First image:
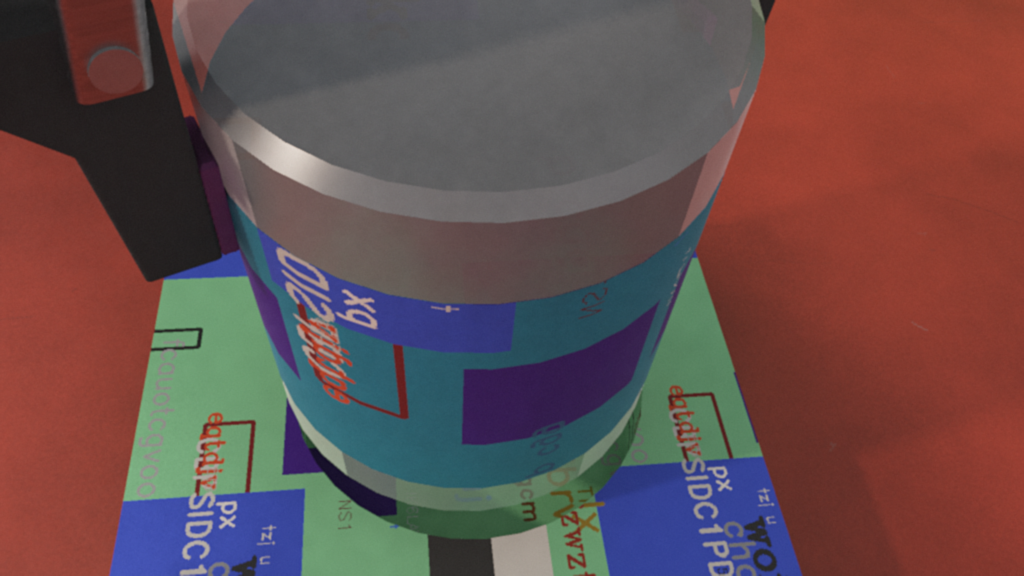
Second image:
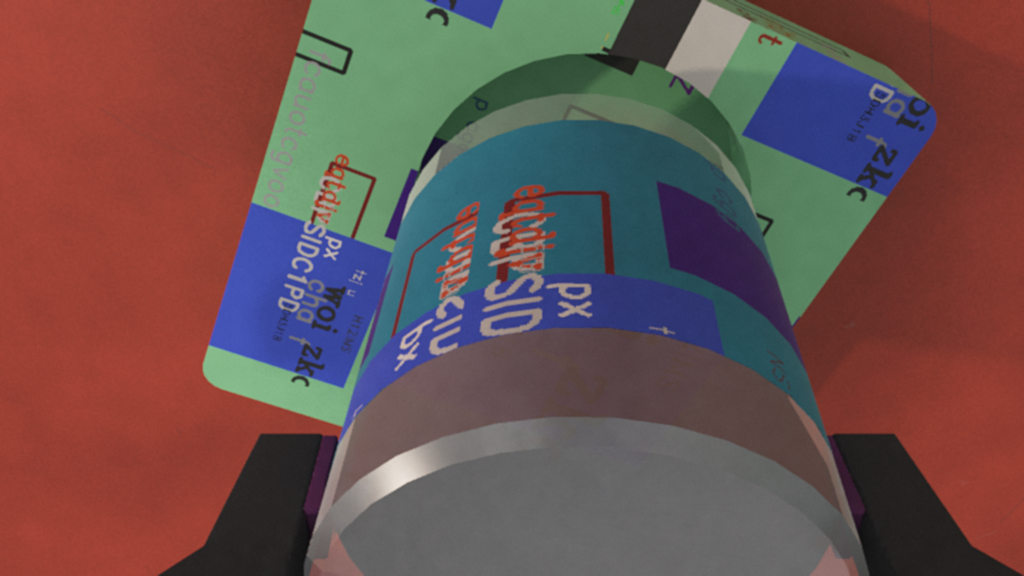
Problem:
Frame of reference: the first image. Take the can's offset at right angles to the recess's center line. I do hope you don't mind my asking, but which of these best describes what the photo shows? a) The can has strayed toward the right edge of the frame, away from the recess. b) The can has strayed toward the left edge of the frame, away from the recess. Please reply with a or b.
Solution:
b

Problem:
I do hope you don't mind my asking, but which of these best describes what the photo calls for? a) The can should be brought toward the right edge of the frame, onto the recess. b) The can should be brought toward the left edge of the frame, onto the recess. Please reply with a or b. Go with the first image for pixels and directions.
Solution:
a

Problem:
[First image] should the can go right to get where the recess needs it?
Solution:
yes

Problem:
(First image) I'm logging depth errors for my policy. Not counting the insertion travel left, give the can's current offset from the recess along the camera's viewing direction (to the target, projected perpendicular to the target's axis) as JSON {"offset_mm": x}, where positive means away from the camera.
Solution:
{"offset_mm": -1}

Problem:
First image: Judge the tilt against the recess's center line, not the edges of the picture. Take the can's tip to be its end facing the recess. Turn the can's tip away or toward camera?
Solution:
toward
